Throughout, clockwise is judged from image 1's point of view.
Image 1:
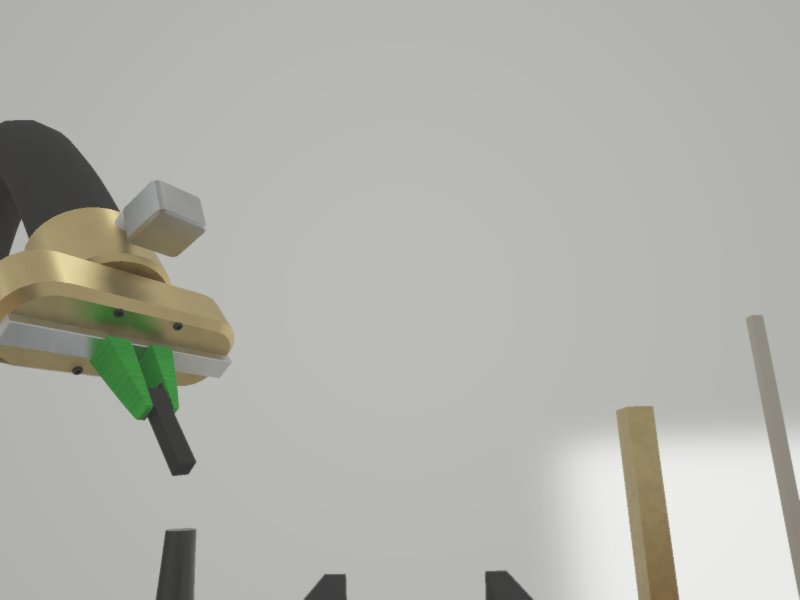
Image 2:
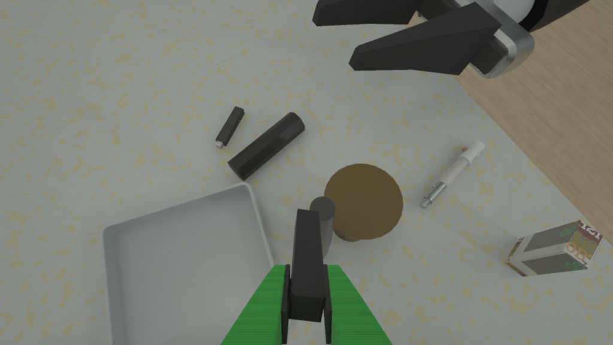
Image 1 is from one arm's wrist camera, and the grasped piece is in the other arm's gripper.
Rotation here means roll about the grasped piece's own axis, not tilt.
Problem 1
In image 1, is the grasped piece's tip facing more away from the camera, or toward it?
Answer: toward
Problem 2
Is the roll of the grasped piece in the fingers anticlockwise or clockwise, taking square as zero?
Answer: anticlockwise
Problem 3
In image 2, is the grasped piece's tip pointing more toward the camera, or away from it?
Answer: away
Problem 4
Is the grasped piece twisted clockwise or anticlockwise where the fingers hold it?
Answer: anticlockwise
